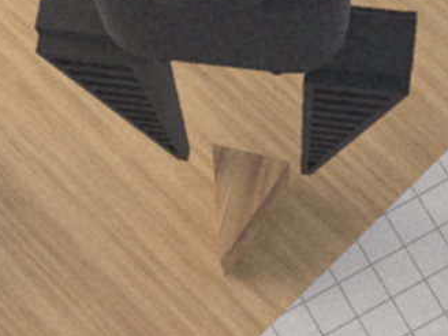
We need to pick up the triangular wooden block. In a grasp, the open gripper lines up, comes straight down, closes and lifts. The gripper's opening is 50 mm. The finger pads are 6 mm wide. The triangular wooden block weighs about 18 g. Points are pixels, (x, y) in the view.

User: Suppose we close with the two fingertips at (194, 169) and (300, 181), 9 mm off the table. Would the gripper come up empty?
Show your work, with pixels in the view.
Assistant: Way in: clear.
The fingers overlap it by 24 mm from their tips.
Width at the pads: 34 mm
Once gripped, the pads press on it head-on.
Weight: about 18 g
Center of mass: (242, 199), 16 mm horizontally from the middle of where it's gripped
The pads can hold that.
Answer: No
